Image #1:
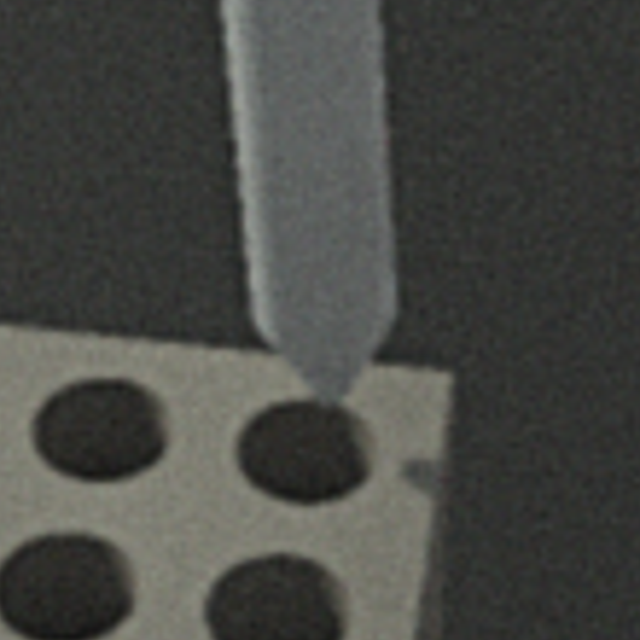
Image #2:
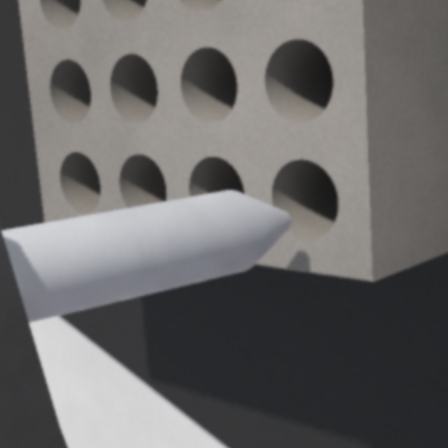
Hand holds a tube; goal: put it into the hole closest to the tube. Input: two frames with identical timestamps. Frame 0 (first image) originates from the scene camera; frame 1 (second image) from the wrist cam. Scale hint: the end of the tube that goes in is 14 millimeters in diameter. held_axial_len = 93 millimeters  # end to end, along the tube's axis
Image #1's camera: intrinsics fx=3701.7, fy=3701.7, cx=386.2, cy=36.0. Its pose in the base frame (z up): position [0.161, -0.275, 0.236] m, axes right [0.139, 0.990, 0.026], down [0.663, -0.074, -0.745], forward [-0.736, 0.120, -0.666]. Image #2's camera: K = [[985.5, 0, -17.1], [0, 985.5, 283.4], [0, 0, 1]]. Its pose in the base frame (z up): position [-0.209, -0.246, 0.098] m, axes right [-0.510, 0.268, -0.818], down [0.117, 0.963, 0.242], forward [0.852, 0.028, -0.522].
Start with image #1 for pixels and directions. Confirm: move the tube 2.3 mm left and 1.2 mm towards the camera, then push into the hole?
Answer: No. Swing the tube's tail end 4° right, pivoting on its tip. Then make that move, and slide it straight in.

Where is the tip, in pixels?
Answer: (331, 392)

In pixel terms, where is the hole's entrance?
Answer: (307, 450)

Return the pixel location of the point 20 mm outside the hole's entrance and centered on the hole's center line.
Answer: (309, 314)

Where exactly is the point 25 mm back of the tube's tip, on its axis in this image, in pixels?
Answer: (318, 218)

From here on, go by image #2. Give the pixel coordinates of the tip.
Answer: (283, 220)

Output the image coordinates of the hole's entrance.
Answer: (304, 199)

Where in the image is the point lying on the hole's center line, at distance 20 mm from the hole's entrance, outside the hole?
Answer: (227, 222)

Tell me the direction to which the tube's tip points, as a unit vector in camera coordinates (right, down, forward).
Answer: [0.84, -0.18, 0.51]

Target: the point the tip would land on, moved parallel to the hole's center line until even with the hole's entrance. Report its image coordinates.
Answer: (311, 212)

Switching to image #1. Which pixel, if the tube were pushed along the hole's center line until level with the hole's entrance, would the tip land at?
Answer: (330, 442)
